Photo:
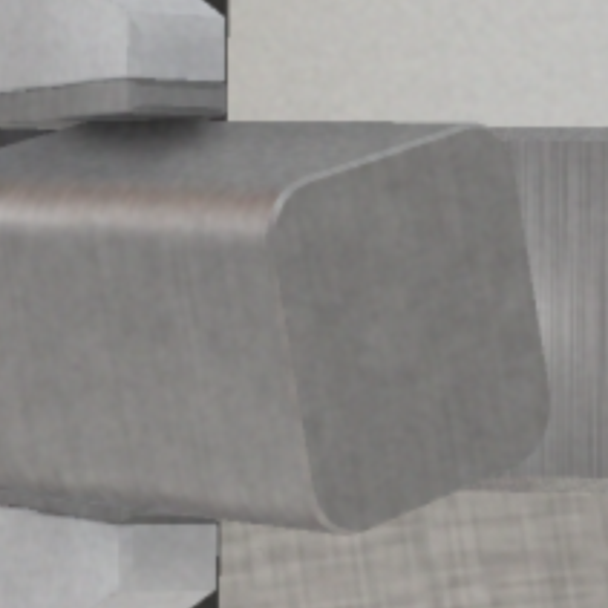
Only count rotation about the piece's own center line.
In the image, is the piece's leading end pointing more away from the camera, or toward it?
toward
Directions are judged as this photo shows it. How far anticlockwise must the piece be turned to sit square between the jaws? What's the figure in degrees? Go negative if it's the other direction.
-16
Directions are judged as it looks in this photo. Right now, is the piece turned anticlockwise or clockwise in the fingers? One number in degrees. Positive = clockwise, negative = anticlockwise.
-16
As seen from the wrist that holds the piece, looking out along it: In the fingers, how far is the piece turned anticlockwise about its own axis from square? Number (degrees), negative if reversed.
-16
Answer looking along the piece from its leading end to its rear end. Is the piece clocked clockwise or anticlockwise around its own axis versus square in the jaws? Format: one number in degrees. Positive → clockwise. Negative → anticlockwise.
-16
